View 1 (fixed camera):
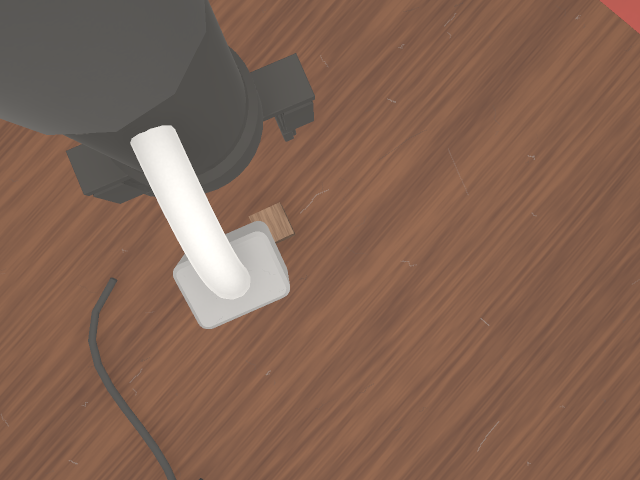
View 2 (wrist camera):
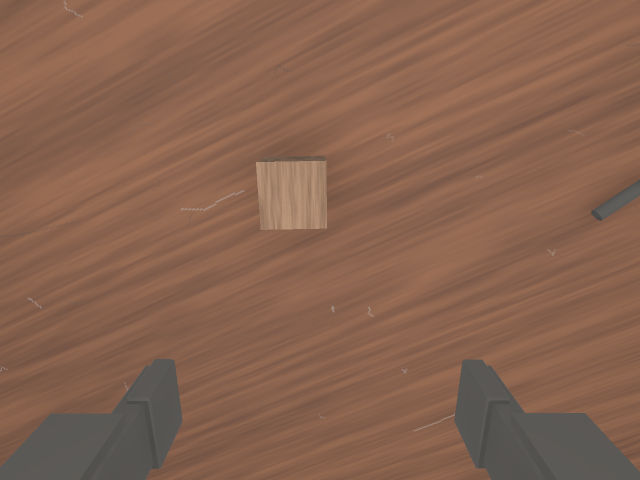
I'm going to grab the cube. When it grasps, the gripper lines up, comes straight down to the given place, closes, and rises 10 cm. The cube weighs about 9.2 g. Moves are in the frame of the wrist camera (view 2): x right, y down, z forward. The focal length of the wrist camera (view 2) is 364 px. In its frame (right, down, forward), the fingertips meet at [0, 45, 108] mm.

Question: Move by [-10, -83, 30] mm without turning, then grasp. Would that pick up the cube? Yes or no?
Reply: Yes

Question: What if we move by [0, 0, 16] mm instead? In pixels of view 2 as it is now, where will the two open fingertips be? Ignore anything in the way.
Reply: [197, 372] and [440, 372]

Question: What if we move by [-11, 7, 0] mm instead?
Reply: [142, 413] and [420, 413]
